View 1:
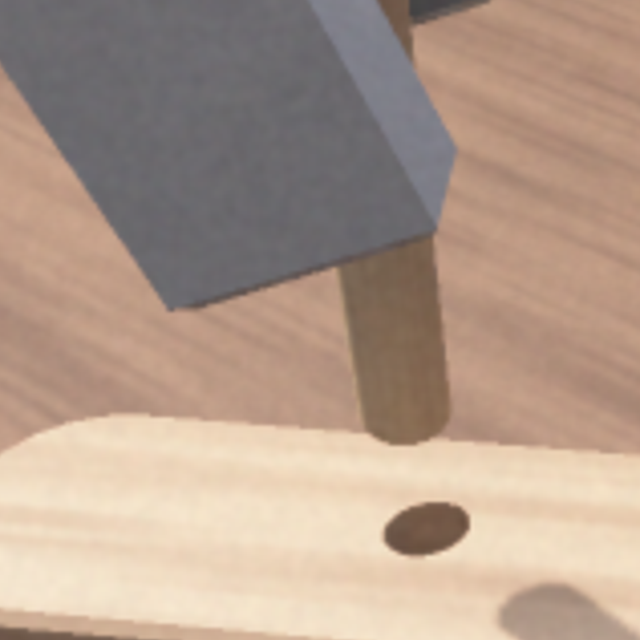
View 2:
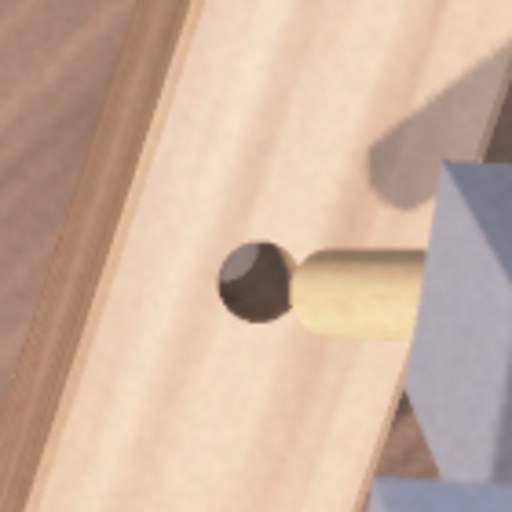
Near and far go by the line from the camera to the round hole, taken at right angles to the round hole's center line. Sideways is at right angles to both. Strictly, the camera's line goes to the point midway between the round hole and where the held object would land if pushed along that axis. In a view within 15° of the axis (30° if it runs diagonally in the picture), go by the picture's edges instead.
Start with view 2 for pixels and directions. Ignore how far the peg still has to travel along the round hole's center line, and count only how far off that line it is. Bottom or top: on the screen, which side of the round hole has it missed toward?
top
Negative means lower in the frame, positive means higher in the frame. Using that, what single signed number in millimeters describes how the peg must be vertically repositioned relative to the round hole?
-1.1 mm
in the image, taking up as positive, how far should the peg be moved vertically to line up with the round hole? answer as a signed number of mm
-1.1 mm
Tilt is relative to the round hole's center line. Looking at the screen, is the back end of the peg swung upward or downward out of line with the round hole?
upward
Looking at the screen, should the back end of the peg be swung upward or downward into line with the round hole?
downward
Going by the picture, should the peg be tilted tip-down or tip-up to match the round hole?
tip-up
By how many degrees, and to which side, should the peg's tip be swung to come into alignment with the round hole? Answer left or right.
17 degrees, right
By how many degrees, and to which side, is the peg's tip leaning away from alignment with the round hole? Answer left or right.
17 degrees, left
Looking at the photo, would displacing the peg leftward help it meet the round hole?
Yes
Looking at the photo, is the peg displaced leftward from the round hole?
No
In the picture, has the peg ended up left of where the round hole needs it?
No
